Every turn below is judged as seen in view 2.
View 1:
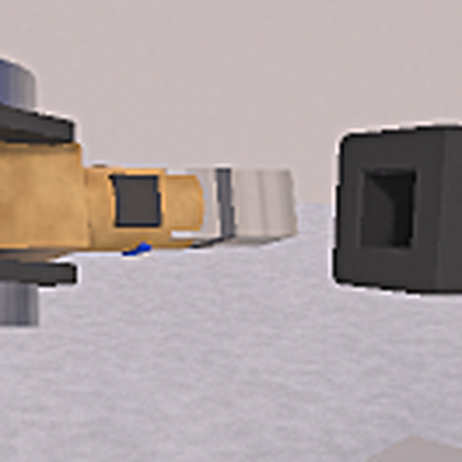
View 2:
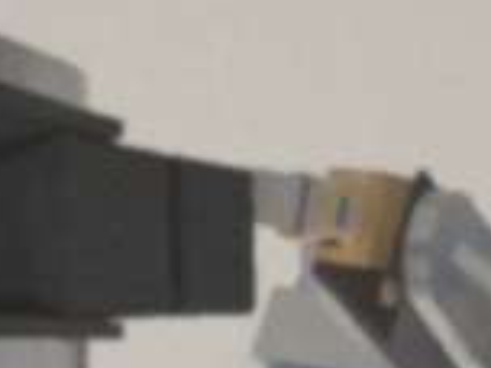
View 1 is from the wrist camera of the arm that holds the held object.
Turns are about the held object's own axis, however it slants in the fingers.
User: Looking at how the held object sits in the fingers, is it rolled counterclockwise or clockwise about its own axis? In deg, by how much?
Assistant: clockwise, 4°
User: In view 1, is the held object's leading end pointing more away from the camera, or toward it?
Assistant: away
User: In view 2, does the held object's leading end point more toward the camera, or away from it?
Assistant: toward
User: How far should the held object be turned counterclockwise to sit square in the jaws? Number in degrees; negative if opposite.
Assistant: 4
